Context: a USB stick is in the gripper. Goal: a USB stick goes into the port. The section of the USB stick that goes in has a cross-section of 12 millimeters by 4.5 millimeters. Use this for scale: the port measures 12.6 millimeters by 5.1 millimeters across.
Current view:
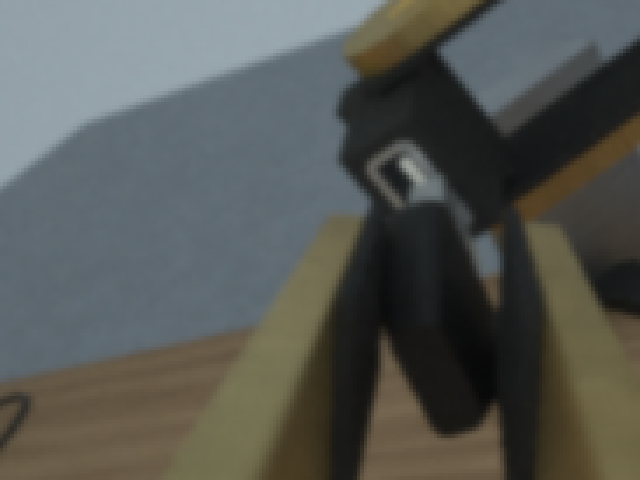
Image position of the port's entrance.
(420, 194)
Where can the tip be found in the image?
(444, 219)
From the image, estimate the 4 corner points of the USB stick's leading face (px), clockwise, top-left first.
(409, 185), (443, 173), (478, 251), (446, 263)
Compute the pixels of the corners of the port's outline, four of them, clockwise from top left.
(373, 168), (405, 146), (465, 219), (433, 239)
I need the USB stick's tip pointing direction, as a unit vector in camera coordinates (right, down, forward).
[-0.01, -0.46, 0.89]
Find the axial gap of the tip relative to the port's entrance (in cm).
0.17
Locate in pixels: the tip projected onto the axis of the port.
(419, 200)
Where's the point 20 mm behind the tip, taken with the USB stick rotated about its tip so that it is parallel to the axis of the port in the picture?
(436, 307)
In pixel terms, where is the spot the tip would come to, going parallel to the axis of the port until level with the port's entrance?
(445, 212)
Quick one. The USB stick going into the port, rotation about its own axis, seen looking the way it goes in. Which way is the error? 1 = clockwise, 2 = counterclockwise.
1
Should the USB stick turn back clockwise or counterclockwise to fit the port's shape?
counterclockwise
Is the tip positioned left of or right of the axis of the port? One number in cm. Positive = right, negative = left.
0.35
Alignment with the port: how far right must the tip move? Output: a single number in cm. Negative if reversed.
-0.35
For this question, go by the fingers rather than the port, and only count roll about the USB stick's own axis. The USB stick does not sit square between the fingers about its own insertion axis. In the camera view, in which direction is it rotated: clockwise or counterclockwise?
Counterclockwise
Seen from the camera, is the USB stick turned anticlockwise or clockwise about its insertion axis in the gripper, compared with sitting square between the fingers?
Anticlockwise
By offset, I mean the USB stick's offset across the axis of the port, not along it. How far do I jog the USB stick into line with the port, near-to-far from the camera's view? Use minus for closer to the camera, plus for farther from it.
-2.3 mm
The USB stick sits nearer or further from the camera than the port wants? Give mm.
Further, 2.3 mm.
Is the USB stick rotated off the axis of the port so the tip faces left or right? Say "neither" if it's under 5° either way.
neither
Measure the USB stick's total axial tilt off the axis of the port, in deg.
2
